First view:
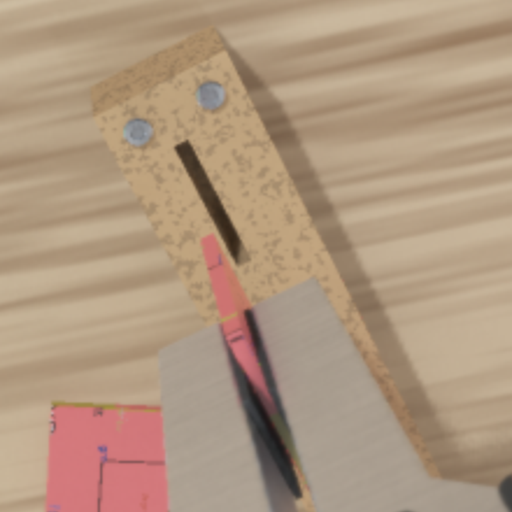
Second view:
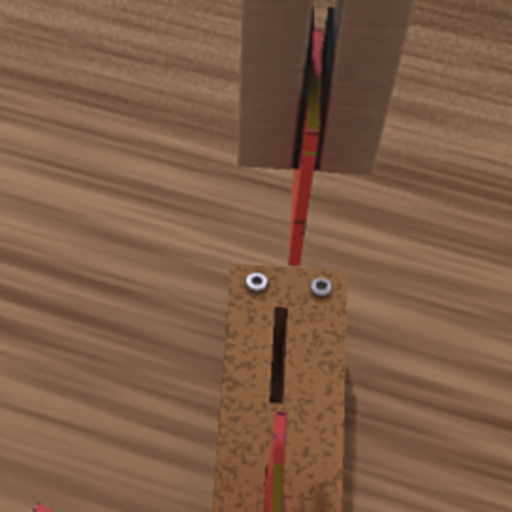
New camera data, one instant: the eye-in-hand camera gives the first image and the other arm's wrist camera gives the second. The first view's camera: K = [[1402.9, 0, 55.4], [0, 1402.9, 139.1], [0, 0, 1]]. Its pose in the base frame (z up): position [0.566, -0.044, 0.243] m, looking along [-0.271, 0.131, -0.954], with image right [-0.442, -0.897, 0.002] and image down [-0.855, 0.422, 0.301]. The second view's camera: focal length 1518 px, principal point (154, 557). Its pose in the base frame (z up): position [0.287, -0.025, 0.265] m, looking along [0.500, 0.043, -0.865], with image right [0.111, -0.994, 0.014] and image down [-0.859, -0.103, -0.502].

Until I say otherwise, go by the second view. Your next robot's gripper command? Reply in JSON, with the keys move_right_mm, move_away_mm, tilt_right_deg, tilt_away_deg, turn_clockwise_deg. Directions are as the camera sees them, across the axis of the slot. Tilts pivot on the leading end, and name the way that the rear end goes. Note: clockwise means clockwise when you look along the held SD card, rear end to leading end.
{"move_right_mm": 0.3, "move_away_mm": 0.2, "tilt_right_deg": 0, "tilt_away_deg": 0, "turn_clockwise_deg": 0}
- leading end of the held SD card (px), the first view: (243, 305)
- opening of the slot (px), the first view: (213, 204)
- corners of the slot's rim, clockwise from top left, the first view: (173, 146), (188, 139), (252, 260), (237, 267)
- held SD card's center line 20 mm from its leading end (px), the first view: (263, 369)
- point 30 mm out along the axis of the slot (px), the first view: (235, 273)
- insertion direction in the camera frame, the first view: [0.00, -0.30, 0.95]
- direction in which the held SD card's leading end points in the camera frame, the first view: [0.00, -0.30, 0.95]
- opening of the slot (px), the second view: (278, 354)
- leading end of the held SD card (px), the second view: (296, 215)
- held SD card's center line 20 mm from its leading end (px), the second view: (307, 133)
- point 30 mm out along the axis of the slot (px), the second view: (292, 254)
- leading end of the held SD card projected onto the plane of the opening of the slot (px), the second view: (277, 355)
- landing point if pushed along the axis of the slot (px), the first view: (212, 206)
